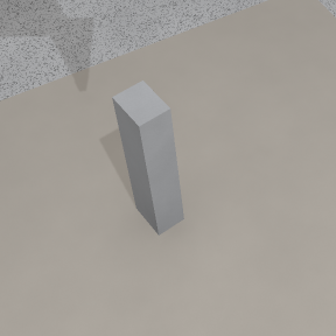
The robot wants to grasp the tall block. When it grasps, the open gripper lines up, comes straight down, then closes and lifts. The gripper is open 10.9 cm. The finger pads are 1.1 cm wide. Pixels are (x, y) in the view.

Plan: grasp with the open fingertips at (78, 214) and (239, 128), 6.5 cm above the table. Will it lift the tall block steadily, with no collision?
Yes.
